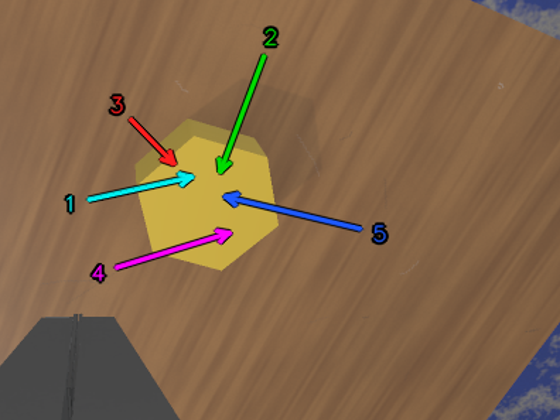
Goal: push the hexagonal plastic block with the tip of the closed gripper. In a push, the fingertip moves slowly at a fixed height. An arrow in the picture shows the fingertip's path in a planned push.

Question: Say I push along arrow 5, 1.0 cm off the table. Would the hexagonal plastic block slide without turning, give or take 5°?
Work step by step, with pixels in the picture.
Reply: The push goes from (360, 228) to (225, 196).
In the picture, it goes mostly left.
The center of mass is at (204, 194).
The push's line passes through the center of mass.
Pushing left, through the center of mass, slides it with almost no turn.
Answer: Yes
